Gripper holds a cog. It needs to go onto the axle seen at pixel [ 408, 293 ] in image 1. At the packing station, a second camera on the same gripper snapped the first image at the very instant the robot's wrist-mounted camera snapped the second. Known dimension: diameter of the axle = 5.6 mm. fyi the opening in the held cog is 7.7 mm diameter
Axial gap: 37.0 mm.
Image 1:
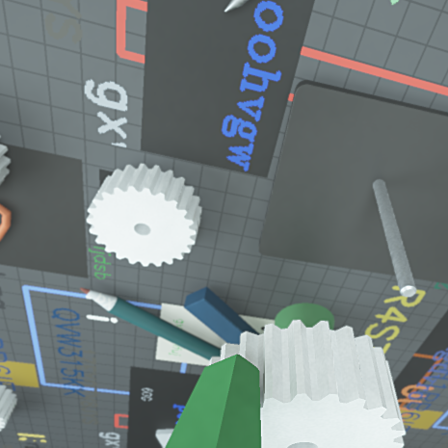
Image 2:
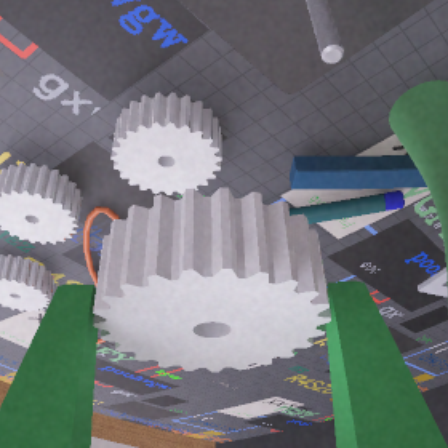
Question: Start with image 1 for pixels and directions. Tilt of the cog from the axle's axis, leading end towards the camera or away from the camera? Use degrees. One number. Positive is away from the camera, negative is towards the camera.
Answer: 1
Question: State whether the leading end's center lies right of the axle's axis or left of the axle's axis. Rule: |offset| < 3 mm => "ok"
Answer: left
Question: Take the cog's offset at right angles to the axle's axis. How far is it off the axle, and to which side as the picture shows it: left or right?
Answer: 36.7 mm to the left
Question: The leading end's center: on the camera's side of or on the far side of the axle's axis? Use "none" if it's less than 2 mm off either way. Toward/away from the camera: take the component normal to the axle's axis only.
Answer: camera's side
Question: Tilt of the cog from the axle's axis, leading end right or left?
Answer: left
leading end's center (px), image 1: (297, 378)
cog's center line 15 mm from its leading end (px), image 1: (301, 435)
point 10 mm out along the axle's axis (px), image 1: (415, 316)
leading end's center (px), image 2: (211, 257)
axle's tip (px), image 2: (333, 56)
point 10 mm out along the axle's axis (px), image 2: (341, 83)
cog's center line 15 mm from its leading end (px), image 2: (212, 316)
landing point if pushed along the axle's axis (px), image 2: (209, 137)
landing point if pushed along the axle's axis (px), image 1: (296, 276)
